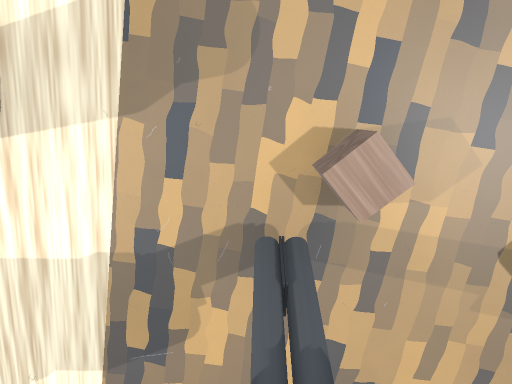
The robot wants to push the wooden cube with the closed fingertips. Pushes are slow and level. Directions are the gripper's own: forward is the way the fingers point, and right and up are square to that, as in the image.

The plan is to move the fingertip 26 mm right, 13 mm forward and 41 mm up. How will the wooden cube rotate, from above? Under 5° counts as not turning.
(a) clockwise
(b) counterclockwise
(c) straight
a
